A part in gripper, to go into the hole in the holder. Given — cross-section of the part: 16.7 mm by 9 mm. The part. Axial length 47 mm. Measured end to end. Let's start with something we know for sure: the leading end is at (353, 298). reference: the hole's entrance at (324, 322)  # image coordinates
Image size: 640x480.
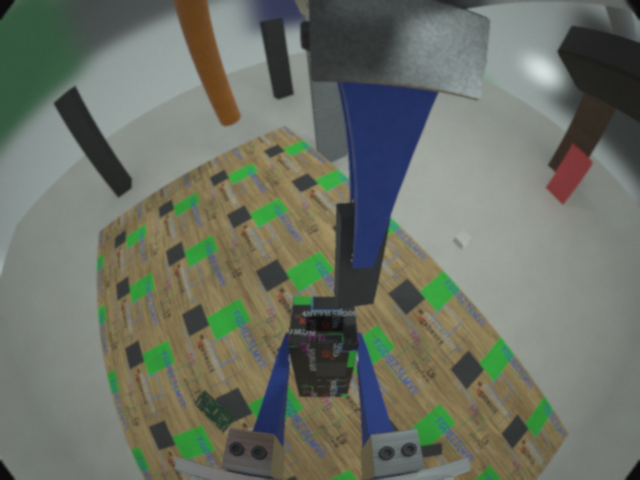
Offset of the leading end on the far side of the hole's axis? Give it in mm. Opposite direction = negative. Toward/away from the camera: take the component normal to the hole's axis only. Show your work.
Leading end at (353, 298), hole at (324, 322)
Gap along the axis ≈ 14.1 mm
Pushed straight in, it lands at (351, 318)
Its miss has a component of 5.6 px to the far side
Scale that way ≈ 1.56 px/mm
Offset = 5.6 / 1.56 = 3.6 mm
Final answer: 3.6
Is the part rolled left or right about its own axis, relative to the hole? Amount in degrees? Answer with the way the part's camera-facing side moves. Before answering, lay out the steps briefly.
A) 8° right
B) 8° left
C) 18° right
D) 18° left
Across its leading end, its midline runs from (335, 301) to (371, 296)
Matched to the hole, that would run from (335, 299) to (371, 298)
So it's rolled about 8° right
Final answer: A
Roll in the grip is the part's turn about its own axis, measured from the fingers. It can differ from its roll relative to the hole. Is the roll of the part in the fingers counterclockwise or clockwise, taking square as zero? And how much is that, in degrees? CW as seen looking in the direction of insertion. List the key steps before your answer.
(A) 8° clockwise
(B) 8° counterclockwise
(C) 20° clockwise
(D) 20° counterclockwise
Across its leading end, its midline runs from (335, 301) to (371, 296)
Square in the fingers, that would run from (335, 299) to (371, 298)
So it's rolled about 8° counterclockwise
Final answer: B
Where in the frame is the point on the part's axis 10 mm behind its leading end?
(355, 284)
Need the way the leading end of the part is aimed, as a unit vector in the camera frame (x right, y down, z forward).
[0.02, 0.79, 0.61]
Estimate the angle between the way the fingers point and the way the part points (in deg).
6
